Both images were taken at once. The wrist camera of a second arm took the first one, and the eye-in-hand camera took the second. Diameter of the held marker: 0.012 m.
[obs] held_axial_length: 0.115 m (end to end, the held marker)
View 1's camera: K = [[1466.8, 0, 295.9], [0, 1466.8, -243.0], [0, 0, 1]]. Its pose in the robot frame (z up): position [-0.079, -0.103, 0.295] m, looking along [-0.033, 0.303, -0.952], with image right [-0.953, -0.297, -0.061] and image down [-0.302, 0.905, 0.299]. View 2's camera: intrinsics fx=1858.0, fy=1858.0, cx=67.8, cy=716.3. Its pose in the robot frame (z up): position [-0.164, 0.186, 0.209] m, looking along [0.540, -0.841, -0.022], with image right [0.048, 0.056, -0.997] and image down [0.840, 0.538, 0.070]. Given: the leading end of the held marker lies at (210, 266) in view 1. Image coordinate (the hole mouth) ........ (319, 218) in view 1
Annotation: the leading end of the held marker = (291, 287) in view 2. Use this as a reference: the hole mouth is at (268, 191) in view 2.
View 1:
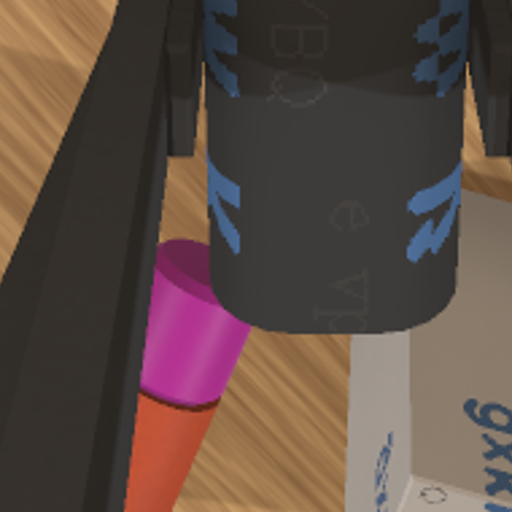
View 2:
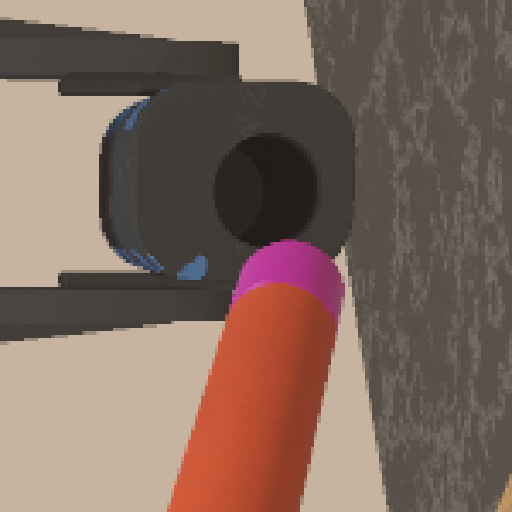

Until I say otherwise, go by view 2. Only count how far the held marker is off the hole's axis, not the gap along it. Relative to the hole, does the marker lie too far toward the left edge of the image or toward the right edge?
It lies too far toward the right edge.

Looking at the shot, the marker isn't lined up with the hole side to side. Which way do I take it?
Left

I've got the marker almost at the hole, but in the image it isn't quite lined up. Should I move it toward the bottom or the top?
top

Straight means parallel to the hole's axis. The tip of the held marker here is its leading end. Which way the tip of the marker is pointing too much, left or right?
It points too much to the right.

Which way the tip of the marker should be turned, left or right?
It should be turned to the left.

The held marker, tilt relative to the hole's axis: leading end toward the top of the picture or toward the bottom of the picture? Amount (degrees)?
23° up

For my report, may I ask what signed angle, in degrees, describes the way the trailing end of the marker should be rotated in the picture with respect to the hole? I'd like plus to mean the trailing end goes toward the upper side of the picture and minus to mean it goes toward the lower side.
+23°
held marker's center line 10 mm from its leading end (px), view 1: (169, 359)
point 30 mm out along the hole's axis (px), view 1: (318, 466)
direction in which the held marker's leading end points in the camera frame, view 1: [0.40, -0.92, -0.03]
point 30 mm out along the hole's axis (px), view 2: (325, 188)
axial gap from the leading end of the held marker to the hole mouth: 6.8 mm
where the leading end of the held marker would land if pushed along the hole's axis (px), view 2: (280, 284)
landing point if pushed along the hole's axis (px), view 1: (209, 206)
